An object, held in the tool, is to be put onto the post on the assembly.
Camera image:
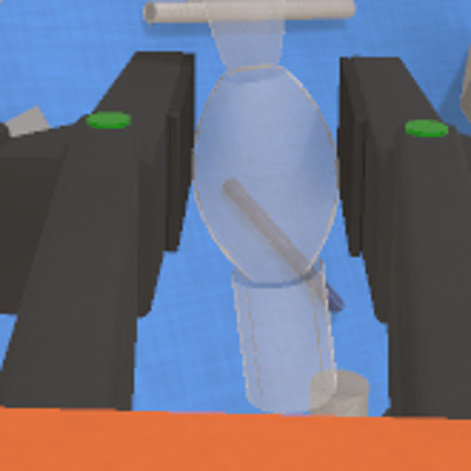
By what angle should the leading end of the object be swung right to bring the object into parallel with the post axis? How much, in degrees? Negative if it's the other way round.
-8
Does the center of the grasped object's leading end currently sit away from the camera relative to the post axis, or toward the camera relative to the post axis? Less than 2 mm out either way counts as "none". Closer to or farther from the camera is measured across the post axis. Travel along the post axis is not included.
toward
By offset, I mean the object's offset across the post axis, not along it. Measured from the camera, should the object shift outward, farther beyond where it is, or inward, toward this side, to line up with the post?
Outward
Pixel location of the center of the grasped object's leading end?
(292, 390)
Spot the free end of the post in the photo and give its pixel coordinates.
(339, 383)
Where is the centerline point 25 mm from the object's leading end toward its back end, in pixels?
(272, 231)
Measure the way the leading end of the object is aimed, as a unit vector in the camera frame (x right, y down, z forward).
[0.12, 0.98, 0.16]
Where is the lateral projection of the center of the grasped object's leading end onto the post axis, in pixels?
(339, 377)
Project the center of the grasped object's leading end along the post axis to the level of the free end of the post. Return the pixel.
(292, 397)
